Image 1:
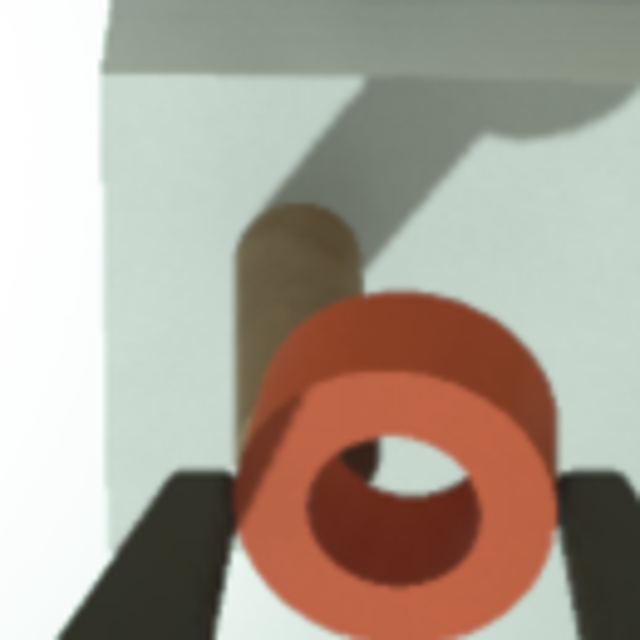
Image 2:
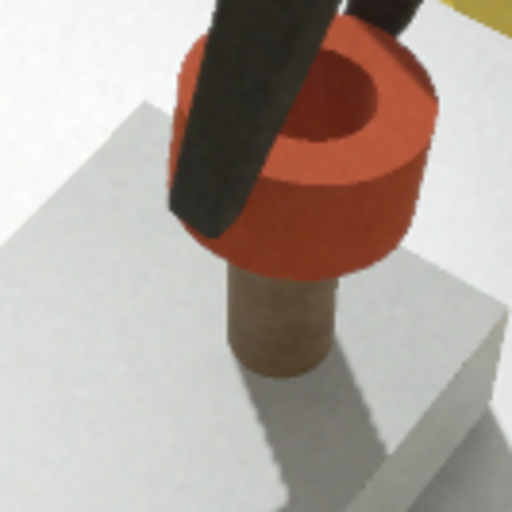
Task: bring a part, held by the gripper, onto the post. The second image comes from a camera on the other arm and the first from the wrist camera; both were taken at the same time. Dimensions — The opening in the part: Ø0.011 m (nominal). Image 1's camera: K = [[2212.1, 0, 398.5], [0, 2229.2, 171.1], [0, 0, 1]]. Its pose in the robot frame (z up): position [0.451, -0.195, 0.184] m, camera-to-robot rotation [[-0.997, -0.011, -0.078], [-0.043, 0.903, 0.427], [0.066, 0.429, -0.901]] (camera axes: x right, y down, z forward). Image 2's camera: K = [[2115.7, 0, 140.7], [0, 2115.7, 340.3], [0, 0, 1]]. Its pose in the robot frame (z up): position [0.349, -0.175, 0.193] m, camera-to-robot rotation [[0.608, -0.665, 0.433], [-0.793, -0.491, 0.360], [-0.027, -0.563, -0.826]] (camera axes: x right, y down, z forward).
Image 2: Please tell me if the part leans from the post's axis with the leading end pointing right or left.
left
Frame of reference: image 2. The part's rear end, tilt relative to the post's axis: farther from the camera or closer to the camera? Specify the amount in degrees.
7 deg farther
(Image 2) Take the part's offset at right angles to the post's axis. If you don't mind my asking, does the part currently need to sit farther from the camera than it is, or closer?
farther
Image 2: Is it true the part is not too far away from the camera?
Yes
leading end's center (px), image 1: [408, 423]
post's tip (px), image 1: [307, 455]
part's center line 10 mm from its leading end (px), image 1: [394, 507]
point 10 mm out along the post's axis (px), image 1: [312, 539]
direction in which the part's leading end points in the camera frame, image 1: [0.09, -0.42, 0.90]
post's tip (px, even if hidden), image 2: [289, 141]
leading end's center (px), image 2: [290, 191]
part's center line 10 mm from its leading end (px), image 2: [306, 99]
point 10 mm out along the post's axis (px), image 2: [293, 61]
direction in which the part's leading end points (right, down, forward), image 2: [-0.07, 0.66, 0.75]
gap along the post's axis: 0.003 m
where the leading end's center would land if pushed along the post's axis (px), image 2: [289, 216]
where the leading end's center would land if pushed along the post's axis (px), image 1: [404, 397]
